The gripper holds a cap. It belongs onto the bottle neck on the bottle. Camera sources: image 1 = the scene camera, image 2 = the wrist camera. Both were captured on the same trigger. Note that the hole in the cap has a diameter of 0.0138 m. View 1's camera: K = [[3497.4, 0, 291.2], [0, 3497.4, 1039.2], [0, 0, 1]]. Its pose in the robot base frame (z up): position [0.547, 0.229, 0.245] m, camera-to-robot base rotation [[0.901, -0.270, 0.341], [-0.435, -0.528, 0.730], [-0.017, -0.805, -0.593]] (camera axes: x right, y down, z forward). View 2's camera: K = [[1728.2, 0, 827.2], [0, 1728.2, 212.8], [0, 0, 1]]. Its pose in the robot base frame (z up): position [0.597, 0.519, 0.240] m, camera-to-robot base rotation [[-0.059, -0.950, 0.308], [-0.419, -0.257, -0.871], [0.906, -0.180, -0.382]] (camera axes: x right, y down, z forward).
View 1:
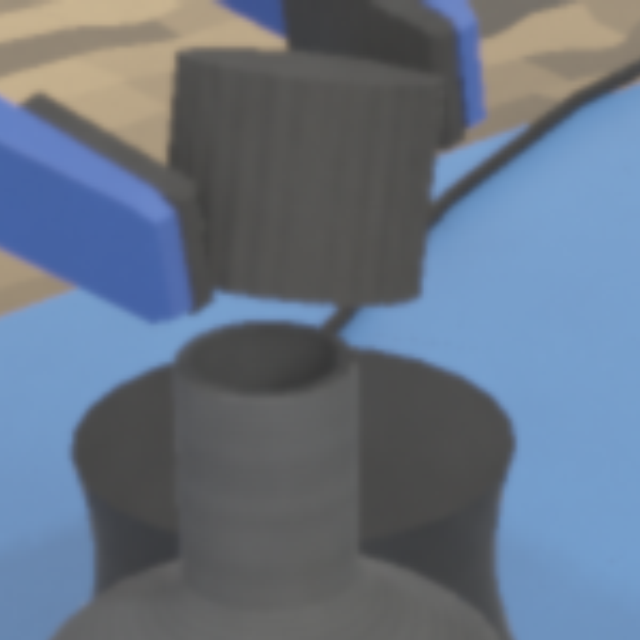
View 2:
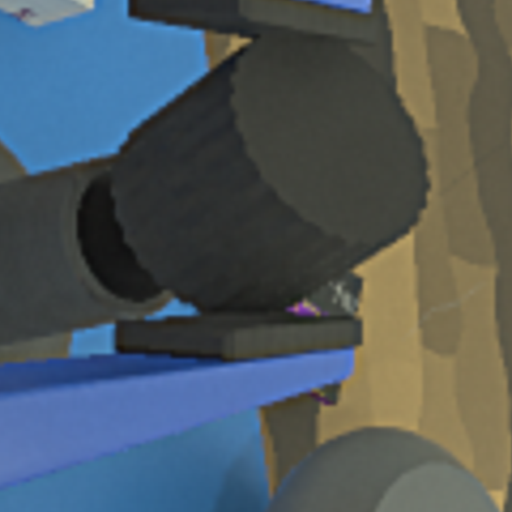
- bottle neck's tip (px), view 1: (265, 357)
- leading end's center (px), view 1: (289, 281)
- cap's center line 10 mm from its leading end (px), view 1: (304, 127)
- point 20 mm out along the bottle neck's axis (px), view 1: (258, 71)
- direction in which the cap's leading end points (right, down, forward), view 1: [-0.10, 0.93, 0.36]
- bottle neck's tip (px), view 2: (130, 235)
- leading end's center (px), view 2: (216, 217)
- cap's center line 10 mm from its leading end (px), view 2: (300, 158)
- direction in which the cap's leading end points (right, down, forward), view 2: [-0.78, 0.43, 0.46]
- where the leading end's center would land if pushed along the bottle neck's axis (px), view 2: (154, 231)
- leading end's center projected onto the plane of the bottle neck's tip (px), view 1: (290, 367)
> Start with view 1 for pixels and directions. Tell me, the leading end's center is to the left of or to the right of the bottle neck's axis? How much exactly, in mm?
2 mm right
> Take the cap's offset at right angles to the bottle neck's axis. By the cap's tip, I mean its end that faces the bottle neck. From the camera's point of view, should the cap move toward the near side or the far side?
Toward the far side.
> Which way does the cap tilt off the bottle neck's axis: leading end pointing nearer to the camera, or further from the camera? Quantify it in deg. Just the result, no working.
15.2° nearer
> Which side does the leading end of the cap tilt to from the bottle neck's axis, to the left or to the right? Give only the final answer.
left
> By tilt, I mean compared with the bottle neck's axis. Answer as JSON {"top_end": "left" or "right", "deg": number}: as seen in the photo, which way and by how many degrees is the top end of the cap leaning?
{"top_end": "right", "deg": 7.0}
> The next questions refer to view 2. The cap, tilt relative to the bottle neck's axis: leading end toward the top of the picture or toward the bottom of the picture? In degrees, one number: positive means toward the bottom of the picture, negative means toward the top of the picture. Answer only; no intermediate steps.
16.1
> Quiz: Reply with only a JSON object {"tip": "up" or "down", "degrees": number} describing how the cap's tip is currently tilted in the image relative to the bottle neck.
{"tip": "down", "degrees": 16.1}
